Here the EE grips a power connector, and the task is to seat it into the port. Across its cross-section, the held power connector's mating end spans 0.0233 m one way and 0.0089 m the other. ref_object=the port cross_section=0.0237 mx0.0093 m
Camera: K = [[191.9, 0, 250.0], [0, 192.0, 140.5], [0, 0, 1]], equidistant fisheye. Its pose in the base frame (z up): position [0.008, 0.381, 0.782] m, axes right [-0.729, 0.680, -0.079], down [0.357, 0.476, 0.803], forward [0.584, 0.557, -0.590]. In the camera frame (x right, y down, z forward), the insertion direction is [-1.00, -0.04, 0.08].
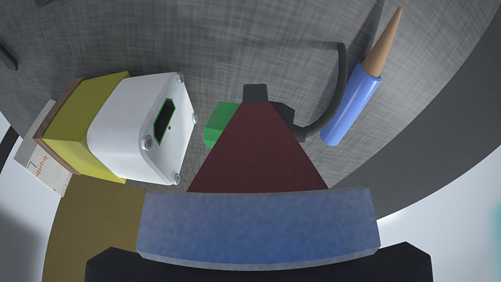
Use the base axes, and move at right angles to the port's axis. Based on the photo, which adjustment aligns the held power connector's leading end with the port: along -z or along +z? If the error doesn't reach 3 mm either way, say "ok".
ok
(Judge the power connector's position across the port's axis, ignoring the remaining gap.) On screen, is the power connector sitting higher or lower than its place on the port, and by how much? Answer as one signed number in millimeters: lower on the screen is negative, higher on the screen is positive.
-0.9 mm
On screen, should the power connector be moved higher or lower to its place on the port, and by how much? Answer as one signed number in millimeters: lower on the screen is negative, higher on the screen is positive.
+0.9 mm
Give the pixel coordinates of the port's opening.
(164, 118)
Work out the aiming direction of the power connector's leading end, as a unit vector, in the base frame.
[0.76, -0.63, -0.18]
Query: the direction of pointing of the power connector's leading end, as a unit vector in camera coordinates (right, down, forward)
[-0.97, -0.17, 0.19]
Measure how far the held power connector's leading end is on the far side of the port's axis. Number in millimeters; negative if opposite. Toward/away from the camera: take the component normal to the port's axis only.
-0.8
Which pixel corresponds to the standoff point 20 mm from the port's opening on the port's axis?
(201, 118)
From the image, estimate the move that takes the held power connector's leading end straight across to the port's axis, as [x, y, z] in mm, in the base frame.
[0.0, 0.0, -1.2]
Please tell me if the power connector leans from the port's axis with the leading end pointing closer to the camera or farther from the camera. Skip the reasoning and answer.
Farther
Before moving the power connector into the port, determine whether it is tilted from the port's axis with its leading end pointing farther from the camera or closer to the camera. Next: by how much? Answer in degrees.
7° farther
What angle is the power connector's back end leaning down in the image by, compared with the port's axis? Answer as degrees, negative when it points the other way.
7
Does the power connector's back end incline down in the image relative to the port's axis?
Yes
